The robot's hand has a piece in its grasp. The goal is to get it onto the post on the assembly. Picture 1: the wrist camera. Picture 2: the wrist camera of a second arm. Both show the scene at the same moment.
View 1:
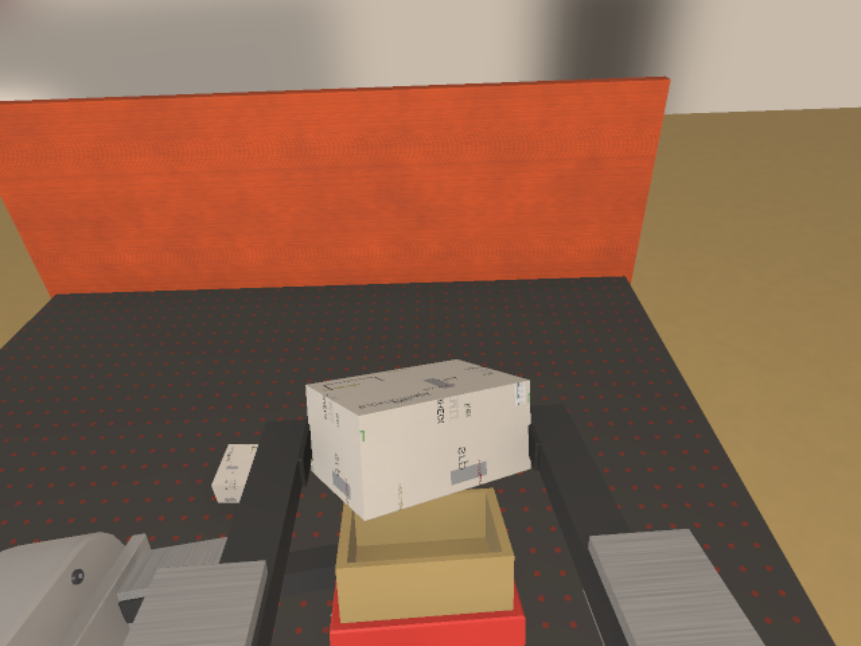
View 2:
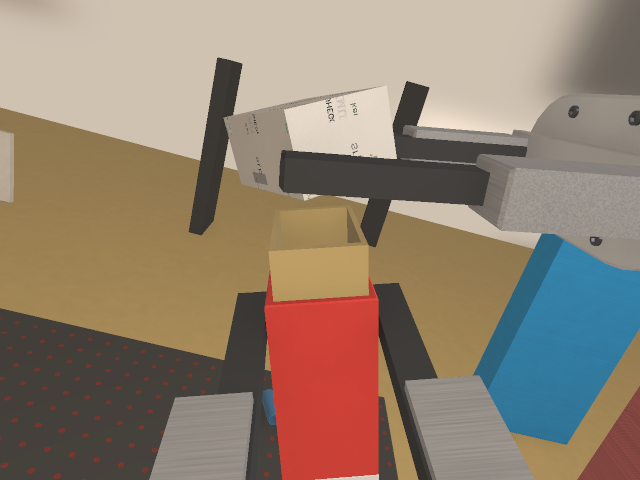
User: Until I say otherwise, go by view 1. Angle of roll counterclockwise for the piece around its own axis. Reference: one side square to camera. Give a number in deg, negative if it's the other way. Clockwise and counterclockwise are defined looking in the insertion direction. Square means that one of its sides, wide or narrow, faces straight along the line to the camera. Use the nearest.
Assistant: +29.8

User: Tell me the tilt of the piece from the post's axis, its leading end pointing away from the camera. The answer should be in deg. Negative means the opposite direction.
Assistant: -8.8

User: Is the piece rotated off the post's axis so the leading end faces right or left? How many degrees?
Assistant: left, 0.1°

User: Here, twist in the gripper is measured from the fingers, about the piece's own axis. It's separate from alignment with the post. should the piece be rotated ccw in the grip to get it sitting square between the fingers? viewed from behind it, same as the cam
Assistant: no

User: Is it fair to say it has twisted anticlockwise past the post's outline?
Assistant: Yes

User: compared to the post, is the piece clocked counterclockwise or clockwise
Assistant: counterclockwise

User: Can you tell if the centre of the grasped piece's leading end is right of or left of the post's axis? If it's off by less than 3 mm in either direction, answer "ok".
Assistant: ok
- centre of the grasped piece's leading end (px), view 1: (420, 470)
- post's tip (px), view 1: (422, 524)
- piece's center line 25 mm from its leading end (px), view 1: (416, 390)
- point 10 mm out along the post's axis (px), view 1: (421, 496)
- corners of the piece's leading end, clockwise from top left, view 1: (311, 472), (458, 434), (530, 469), (364, 522)
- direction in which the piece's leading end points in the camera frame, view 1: [0.03, 0.99, 0.15]
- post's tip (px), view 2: (315, 224)
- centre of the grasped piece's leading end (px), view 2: (312, 177)
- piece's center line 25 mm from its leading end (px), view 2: (298, 110)
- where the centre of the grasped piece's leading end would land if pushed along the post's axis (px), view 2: (315, 224)
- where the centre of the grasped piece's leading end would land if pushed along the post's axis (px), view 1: (422, 524)
